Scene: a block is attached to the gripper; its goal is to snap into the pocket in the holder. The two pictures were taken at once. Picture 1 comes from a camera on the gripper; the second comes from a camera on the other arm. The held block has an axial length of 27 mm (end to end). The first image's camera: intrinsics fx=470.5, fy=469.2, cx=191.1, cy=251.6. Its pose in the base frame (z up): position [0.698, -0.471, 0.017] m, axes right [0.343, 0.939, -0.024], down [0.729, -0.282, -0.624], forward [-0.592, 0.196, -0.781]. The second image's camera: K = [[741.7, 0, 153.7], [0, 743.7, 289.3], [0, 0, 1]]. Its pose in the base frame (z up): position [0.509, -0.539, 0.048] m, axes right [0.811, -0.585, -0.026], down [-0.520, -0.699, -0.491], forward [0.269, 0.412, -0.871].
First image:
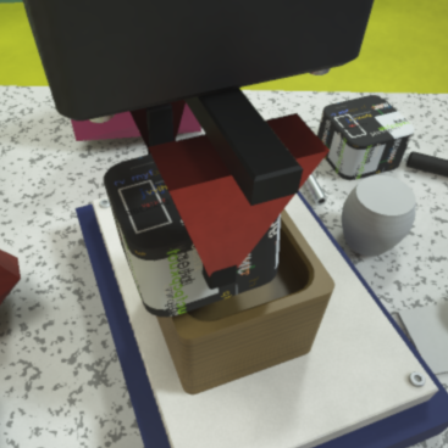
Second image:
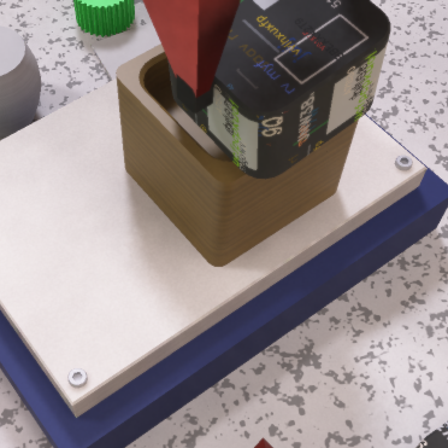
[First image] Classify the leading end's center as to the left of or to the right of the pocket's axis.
left
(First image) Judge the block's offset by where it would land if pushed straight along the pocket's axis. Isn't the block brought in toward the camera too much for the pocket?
Yes
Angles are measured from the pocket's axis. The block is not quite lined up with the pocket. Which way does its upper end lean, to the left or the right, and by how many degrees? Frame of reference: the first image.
To the left, 4°
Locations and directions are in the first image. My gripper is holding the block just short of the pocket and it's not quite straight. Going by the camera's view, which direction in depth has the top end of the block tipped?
Away from the camera
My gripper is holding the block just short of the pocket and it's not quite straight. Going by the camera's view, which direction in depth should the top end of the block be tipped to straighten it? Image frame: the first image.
Toward the camera
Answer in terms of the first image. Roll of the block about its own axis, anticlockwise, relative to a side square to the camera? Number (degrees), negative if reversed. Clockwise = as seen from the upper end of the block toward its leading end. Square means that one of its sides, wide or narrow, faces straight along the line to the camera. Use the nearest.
+15
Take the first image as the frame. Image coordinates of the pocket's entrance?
[229, 251]
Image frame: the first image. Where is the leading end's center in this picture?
[195, 254]
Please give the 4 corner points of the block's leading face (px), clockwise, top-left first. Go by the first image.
[119, 233], [229, 200], [283, 278], [152, 323]
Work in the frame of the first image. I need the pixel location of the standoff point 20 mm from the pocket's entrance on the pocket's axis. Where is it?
[232, 208]
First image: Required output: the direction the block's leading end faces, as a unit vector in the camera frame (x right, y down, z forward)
[0.09, 0.70, 0.71]
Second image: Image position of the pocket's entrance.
[238, 83]
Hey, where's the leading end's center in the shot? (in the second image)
[270, 95]
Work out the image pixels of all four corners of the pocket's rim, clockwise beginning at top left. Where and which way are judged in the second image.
[132, 72], [249, 9], [348, 94], [226, 168]
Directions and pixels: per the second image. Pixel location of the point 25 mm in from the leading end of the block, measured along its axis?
[274, 26]
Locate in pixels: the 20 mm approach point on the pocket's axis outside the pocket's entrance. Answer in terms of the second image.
[244, 24]
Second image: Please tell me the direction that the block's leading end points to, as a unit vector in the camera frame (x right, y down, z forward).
[0.11, 0.40, 0.91]
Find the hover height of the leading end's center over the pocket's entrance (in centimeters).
0.48 cm
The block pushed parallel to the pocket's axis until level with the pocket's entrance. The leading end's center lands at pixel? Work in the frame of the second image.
[268, 108]
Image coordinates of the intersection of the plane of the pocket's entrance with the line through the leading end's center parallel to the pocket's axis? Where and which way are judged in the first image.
[195, 263]
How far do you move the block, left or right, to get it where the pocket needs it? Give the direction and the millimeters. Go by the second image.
8.8 mm left
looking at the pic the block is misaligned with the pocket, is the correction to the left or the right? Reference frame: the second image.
to the left
